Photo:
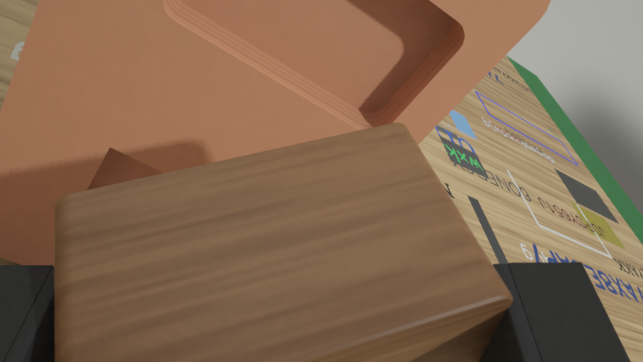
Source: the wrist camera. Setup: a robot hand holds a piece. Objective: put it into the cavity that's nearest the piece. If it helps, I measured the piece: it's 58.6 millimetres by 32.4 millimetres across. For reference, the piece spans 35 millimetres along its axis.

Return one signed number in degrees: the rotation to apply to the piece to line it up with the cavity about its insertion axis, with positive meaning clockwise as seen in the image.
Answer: 35.1
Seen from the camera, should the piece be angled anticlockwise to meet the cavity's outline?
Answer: No
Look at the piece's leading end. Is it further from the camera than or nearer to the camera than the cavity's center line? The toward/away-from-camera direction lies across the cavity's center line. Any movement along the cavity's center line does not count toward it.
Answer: Further
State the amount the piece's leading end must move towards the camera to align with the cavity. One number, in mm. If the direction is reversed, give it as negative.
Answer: 19.6
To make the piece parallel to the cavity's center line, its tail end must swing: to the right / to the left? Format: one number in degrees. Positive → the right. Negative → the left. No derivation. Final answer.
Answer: -19.5
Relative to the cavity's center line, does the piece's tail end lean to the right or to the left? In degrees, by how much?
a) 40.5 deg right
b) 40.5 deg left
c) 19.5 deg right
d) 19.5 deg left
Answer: c
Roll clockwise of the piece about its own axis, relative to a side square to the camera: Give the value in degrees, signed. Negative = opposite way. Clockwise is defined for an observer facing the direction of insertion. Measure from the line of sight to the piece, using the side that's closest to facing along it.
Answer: 5.5
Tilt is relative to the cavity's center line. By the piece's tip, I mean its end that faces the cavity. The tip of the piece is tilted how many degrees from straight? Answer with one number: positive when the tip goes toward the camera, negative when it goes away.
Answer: +7.5°
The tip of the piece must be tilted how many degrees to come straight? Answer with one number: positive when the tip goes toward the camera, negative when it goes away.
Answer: -7.5°
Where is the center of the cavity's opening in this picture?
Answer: (316, 21)
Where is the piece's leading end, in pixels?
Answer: (250, 216)
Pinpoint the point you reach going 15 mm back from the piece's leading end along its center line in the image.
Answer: (270, 285)
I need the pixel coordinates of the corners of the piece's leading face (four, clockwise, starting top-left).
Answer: (47, 197), (409, 117), (388, 229), (108, 303)
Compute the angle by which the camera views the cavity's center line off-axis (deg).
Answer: 22.7
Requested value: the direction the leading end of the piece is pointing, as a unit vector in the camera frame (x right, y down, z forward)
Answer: [-0.31, -0.72, 0.62]
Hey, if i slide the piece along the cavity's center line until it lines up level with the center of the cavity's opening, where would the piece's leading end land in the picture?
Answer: (269, 93)
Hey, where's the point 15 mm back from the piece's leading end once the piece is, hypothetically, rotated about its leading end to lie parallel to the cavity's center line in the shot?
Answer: (240, 279)
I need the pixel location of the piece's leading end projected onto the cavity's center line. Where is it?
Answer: (313, 132)
